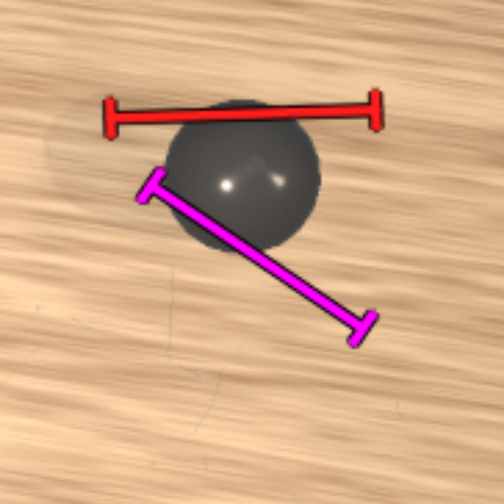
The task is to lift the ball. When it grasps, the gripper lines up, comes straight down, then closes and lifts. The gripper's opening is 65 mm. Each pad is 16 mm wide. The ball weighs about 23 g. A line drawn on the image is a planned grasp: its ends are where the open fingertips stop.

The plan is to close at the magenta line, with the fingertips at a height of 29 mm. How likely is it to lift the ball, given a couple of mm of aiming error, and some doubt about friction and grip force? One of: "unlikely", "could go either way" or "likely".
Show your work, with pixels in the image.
Open fingertips: (151, 185) and (362, 328)
Way in: clear.
The fingers overlap it by 10 mm from their tips.
They meet a corner or a slope.
That's too steep for friction to hold.
Answer: unlikely
